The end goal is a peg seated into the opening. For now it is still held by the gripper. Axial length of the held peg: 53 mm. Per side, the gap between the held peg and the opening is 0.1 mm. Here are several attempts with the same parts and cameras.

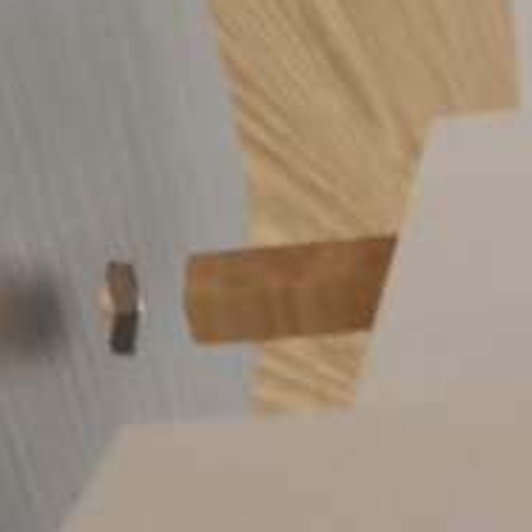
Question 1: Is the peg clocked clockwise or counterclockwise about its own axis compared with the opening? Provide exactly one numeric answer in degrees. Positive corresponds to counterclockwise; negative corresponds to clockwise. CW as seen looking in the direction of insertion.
0

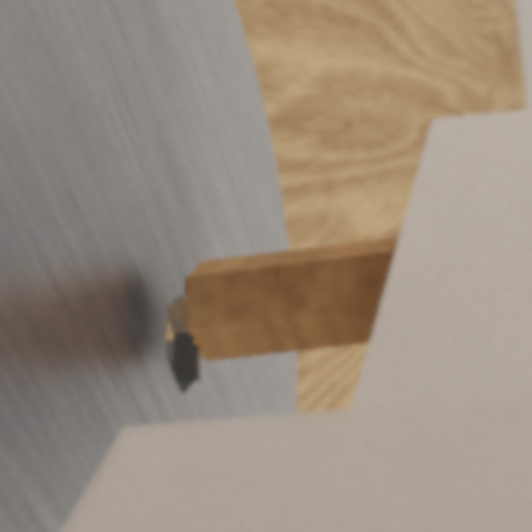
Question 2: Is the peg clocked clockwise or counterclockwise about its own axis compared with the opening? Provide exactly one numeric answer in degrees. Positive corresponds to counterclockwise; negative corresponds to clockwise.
6

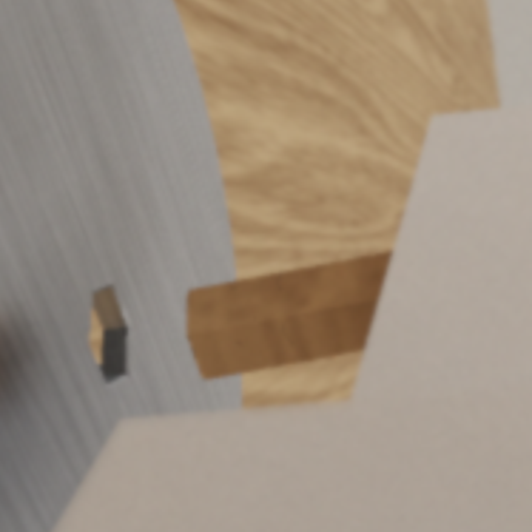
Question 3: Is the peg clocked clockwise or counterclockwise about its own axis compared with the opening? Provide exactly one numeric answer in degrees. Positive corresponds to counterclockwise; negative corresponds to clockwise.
-9

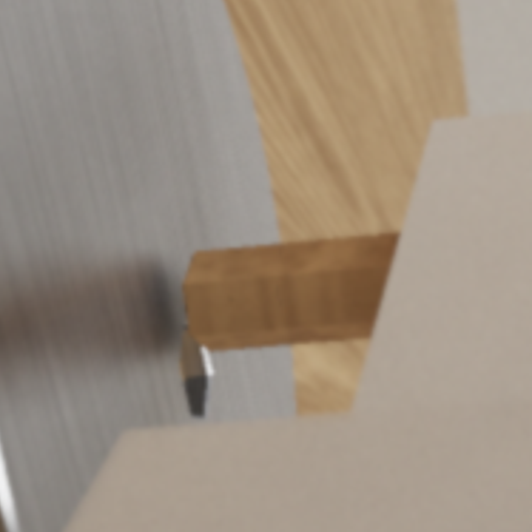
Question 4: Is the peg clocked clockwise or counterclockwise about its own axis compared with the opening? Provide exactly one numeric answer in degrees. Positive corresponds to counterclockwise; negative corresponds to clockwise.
-11

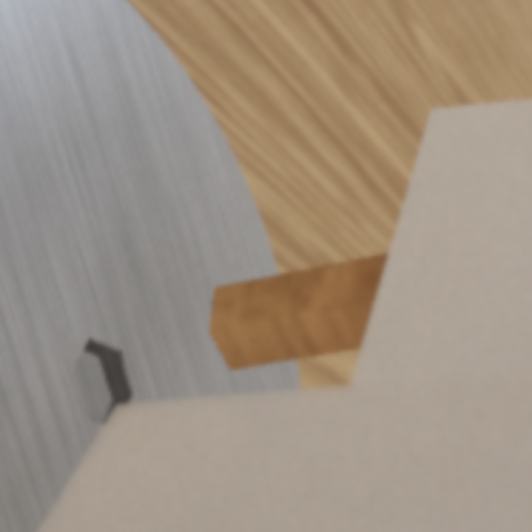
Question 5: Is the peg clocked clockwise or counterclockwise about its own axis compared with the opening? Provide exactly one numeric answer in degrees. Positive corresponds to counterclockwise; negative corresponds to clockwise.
24

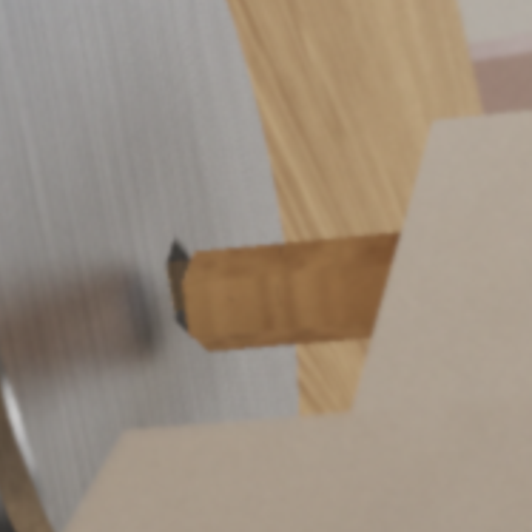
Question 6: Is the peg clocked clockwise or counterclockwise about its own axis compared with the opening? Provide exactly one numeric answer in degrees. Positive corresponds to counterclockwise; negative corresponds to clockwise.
3

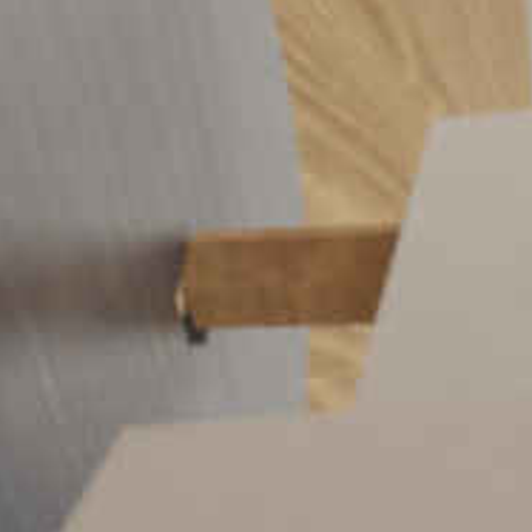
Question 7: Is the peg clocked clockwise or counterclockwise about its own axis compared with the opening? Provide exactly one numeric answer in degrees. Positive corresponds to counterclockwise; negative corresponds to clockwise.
14
